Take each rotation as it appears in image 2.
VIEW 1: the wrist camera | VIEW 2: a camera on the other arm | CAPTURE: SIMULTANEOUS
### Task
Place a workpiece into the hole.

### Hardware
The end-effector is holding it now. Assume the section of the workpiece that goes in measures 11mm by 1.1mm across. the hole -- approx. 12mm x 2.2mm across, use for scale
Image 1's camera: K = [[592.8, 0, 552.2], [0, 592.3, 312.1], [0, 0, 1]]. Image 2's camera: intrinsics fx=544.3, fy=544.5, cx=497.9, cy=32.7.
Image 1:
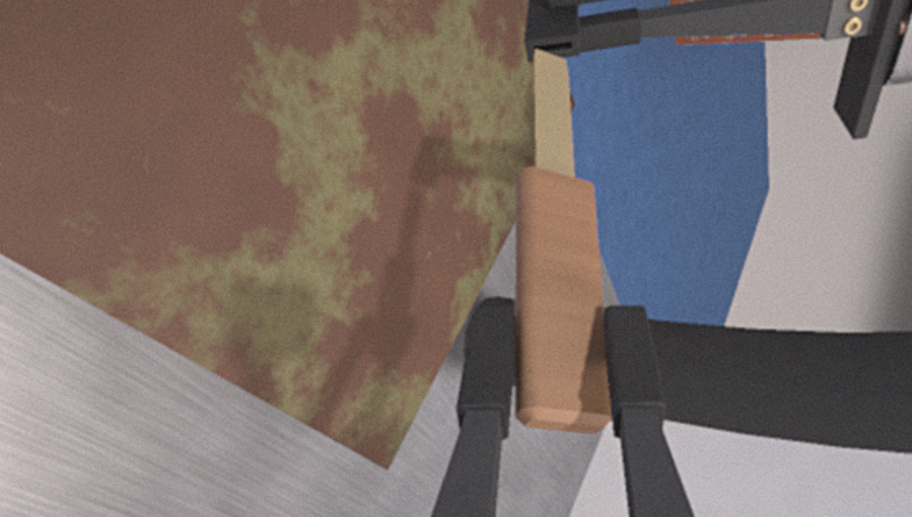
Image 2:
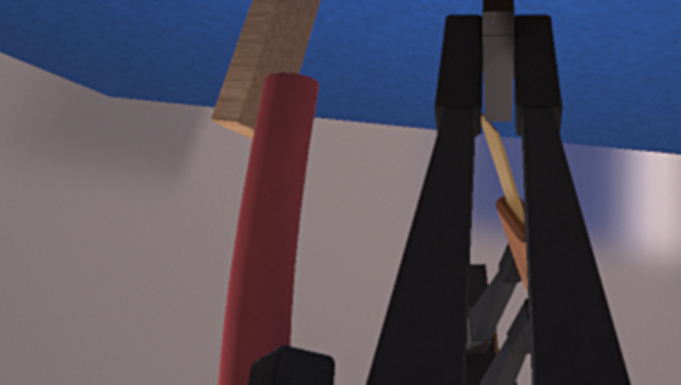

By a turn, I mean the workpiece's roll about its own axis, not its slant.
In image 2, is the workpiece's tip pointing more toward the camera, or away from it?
Toward

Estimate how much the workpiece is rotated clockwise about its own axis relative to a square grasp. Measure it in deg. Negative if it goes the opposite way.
-24
